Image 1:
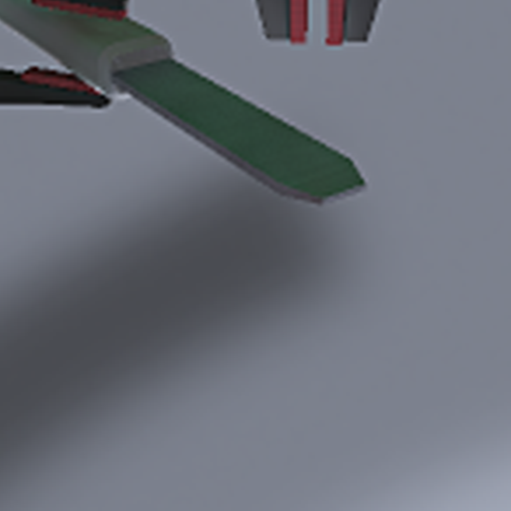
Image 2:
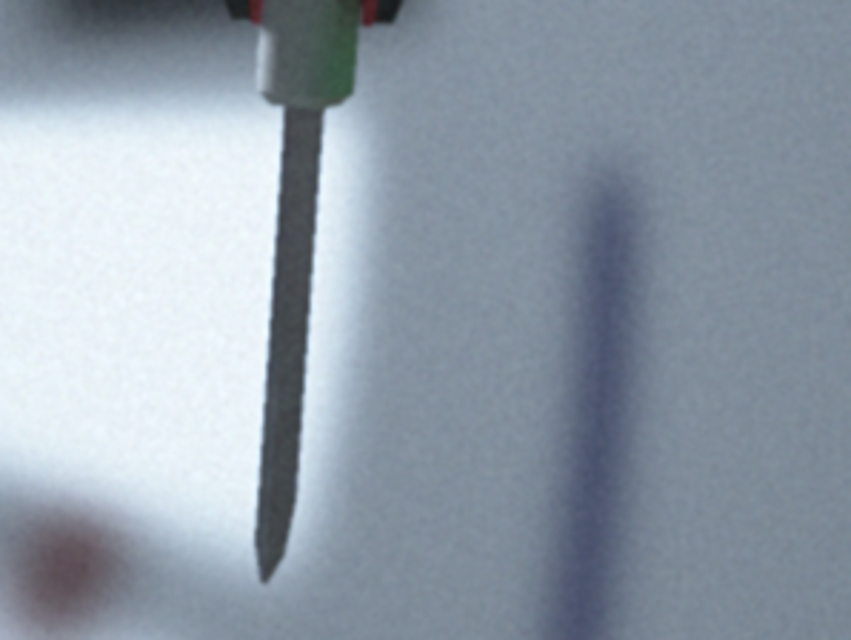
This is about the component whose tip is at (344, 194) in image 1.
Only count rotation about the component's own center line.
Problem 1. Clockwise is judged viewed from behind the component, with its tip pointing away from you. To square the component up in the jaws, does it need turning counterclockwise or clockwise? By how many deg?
Counterclockwise, 18 deg
